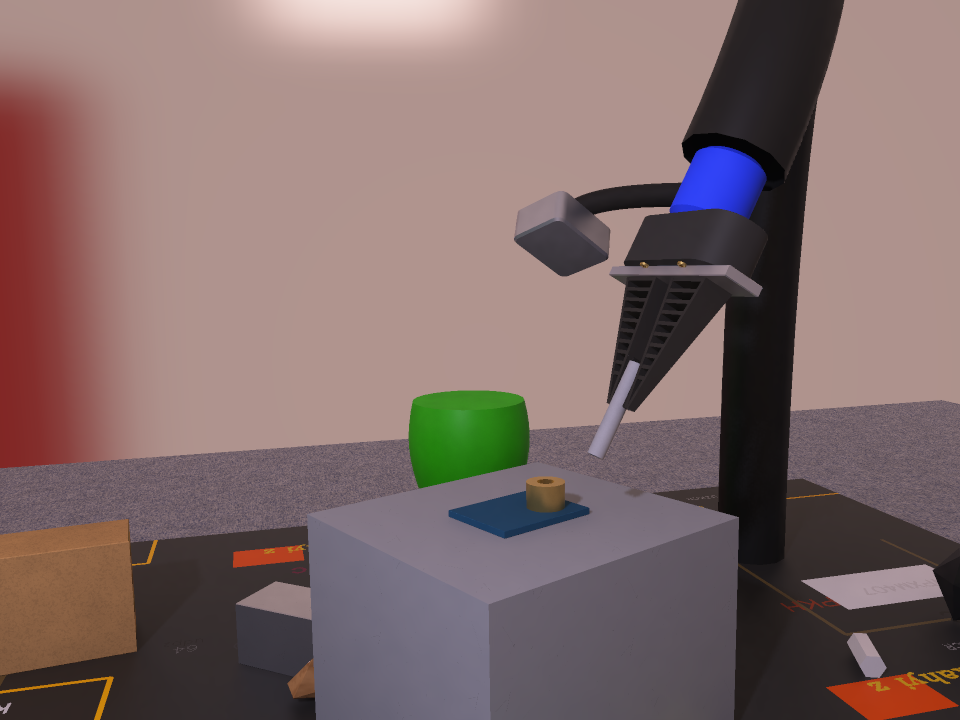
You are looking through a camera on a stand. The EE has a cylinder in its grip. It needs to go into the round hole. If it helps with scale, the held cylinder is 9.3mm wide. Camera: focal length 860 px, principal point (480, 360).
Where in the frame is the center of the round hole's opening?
(545, 481)
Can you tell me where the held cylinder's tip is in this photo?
(595, 456)
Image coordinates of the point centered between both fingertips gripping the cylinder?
(620, 407)
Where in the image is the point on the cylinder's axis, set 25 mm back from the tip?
(614, 413)
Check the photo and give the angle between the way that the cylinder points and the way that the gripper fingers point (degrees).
0
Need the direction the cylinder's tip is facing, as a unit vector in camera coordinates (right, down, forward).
[-0.43, 0.90, -0.10]
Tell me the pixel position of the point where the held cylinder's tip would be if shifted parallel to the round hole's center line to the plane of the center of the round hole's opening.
(595, 495)
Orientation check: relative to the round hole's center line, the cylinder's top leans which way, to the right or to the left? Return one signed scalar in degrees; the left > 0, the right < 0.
-25
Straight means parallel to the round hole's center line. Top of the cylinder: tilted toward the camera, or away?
Away
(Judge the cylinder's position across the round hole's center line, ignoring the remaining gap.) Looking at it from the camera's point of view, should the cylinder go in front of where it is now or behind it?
behind
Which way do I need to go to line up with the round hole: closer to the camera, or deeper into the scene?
Deeper into the scene.
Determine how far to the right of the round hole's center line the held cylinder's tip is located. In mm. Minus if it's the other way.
27.0
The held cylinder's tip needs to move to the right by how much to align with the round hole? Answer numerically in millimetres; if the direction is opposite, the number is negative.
-27.0
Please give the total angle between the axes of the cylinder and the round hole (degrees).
30
